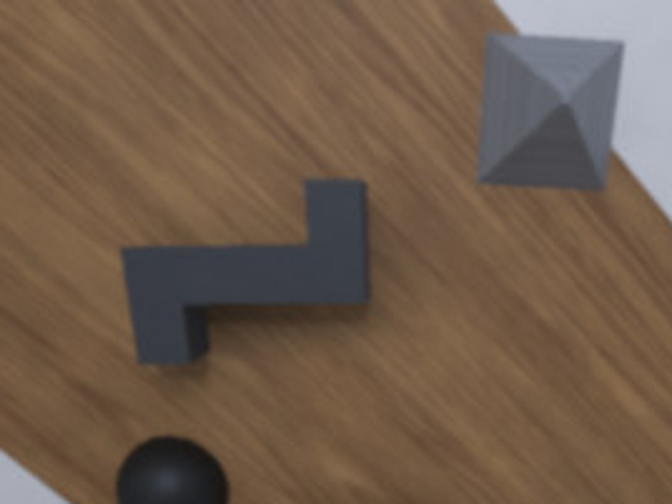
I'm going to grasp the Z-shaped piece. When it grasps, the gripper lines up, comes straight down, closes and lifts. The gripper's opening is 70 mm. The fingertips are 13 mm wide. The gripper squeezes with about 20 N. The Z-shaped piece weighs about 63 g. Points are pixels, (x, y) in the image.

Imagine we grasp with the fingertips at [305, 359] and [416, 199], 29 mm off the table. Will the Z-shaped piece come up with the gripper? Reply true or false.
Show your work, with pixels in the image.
Way in: clear.
Between the pads: nothing. They close 3 mm short of it.
Answer: false
